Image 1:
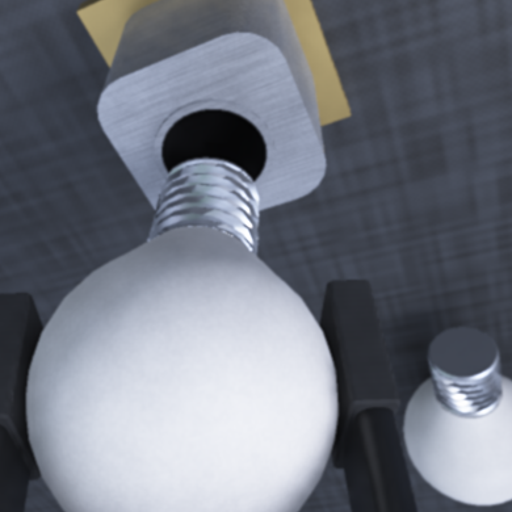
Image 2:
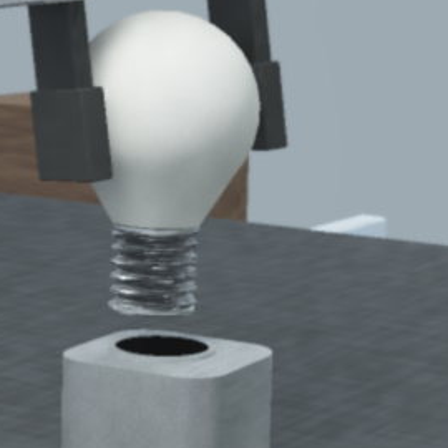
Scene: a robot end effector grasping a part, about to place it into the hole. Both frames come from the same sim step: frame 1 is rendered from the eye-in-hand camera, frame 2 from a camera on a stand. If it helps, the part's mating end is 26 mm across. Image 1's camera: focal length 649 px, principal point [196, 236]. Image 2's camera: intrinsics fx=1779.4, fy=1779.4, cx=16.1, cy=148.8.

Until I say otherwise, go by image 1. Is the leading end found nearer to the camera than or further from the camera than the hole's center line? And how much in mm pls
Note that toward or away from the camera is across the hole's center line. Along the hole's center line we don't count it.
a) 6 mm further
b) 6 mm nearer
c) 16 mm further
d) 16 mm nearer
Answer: a
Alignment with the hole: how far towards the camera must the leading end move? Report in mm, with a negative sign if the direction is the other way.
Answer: 6
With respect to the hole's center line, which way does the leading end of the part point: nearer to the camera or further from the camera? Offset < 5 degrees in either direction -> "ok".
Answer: ok
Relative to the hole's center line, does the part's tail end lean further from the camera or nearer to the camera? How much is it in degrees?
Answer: Further, 1 degree
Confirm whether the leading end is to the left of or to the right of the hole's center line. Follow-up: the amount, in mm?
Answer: 0 mm
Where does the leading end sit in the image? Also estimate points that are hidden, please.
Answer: [209, 196]
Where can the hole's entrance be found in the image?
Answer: [214, 154]
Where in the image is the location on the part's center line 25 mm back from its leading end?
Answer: [200, 265]
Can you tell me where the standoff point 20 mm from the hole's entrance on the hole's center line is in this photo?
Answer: [210, 203]
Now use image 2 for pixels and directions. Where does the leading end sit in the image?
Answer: [151, 309]
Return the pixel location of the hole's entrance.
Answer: [162, 345]
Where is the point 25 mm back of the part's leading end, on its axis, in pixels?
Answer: [155, 225]
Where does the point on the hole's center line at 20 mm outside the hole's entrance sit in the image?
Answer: [163, 278]
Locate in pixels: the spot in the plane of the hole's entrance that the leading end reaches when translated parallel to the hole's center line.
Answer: [151, 341]
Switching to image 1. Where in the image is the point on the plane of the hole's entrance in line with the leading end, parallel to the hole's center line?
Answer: [211, 174]
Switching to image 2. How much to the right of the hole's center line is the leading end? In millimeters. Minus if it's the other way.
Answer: -3
